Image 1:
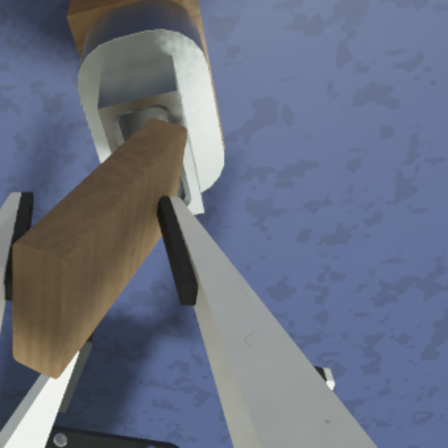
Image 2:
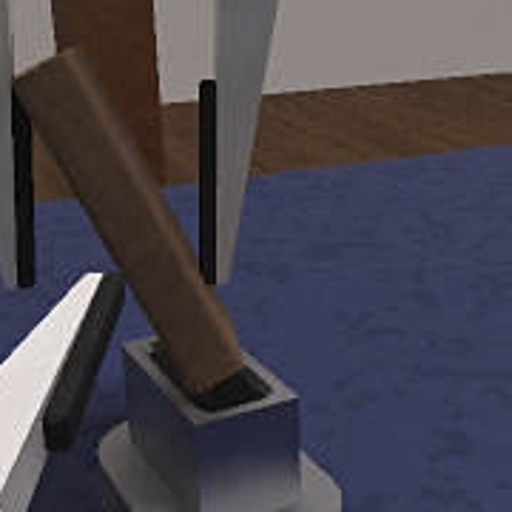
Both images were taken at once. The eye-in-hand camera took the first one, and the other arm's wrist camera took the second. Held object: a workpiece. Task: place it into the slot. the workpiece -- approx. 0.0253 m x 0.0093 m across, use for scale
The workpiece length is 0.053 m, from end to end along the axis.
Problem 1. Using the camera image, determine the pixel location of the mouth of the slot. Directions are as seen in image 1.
[153, 163]

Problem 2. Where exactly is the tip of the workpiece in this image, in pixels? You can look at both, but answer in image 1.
[160, 172]

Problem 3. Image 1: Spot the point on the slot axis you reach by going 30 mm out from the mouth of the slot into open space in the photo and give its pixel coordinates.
[158, 251]

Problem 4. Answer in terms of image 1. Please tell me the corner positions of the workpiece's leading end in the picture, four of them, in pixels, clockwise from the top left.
[148, 116], [189, 127], [172, 224], [135, 212]

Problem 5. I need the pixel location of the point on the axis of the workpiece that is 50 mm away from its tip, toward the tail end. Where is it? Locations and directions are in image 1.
[46, 304]

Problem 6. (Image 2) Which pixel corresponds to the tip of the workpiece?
[213, 353]

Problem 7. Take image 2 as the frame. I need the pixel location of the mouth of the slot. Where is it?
[204, 368]

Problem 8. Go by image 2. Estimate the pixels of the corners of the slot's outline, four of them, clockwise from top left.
[145, 346], [201, 333], [269, 393], [207, 410]

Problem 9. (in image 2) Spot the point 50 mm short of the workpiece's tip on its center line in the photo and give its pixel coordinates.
[57, 79]

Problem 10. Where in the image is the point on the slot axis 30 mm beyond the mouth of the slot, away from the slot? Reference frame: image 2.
[193, 194]

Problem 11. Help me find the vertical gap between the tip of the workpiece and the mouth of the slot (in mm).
3 mm

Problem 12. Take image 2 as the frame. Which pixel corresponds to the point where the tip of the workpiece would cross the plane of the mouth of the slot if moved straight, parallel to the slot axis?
[214, 368]

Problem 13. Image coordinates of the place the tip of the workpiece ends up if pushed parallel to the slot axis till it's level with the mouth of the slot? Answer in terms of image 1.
[160, 165]

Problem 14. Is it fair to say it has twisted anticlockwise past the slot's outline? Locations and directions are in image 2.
No

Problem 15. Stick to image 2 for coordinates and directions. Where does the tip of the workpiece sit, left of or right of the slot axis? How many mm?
Right, 2 mm

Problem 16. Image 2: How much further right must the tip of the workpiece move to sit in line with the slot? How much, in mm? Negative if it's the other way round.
-2

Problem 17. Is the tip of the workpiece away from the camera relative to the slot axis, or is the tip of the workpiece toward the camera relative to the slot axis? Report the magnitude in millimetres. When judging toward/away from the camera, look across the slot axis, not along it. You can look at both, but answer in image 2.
0 mm

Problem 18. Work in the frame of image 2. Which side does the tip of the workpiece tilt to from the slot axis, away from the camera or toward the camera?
Toward

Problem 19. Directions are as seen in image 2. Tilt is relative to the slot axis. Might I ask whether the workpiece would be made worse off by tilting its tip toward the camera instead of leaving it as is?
Yes

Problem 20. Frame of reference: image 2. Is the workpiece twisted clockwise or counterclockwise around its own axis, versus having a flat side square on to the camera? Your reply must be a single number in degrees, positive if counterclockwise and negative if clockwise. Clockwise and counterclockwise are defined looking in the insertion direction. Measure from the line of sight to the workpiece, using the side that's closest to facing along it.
-7

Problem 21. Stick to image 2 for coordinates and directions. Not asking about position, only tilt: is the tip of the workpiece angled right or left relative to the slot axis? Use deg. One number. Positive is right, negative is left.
24

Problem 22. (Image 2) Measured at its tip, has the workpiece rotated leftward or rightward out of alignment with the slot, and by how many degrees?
Rightward, 24°
